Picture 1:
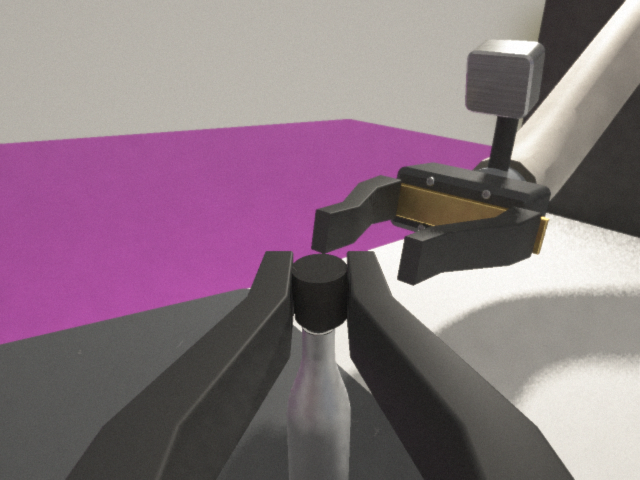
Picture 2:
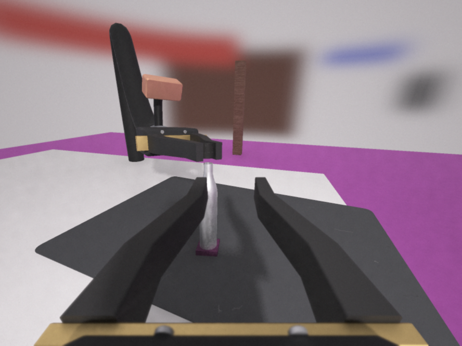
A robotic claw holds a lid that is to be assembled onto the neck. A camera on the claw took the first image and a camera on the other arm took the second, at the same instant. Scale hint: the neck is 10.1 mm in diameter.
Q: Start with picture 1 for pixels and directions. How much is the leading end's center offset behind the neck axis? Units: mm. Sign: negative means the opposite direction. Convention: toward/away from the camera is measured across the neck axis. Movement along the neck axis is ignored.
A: -3
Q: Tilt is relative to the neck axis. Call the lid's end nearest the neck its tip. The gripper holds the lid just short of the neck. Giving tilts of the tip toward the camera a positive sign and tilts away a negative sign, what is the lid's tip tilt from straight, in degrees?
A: -4°
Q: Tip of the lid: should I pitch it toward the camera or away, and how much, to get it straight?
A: Toward, 4°
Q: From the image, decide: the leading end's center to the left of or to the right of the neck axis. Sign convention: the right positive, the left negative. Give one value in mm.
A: 1
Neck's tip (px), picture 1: [318, 325]
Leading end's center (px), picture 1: [320, 315]
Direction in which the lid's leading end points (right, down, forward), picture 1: [0.03, 0.88, 0.48]
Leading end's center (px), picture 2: [206, 158]
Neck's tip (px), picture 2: [208, 163]
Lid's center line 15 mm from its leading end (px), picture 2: [206, 144]
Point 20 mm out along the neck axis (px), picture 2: [208, 144]
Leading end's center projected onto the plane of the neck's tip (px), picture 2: [206, 162]
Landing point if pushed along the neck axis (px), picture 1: [320, 330]
